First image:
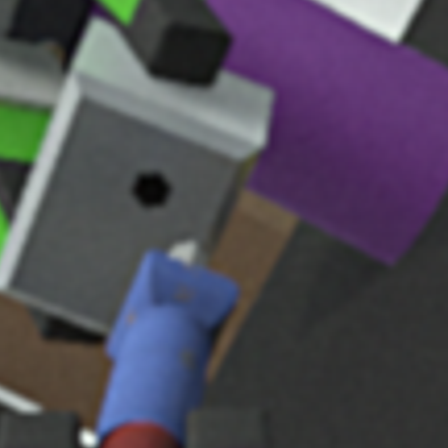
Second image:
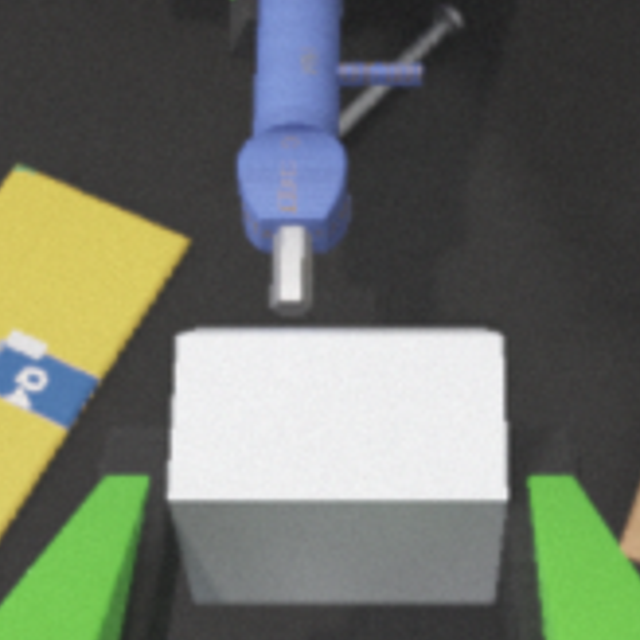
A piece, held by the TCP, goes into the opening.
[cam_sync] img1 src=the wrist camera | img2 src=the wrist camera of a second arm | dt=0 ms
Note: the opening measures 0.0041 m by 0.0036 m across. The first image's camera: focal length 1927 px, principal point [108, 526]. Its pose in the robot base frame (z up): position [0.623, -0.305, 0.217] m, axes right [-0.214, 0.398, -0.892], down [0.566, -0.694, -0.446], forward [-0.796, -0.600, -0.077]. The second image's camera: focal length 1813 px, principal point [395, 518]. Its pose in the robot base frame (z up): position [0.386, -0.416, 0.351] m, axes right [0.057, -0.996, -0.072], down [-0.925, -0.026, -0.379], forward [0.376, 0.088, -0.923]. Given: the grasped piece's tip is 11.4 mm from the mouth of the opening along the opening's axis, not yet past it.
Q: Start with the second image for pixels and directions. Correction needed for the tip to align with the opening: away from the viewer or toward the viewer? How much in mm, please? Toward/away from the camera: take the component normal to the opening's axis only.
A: 5 mm toward
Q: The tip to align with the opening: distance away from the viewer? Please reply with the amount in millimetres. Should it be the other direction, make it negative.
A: -5
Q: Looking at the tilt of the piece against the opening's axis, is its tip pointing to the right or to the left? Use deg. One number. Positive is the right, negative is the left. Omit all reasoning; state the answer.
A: 0
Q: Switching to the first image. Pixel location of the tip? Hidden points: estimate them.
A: [188, 258]
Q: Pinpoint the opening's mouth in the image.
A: [151, 190]
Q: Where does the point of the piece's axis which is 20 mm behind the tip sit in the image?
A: [164, 360]
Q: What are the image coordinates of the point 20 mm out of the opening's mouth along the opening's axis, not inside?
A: [124, 280]
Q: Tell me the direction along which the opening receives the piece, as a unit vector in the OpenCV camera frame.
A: [0.14, -0.55, 0.83]
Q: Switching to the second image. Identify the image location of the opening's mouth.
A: [287, 390]
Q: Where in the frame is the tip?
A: [291, 307]
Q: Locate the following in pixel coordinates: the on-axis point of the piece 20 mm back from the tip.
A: [296, 128]
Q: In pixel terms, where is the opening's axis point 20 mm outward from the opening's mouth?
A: [293, 196]
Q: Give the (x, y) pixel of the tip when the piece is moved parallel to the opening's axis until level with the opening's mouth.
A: [287, 419]
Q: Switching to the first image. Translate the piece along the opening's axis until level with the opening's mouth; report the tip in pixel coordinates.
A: [200, 207]
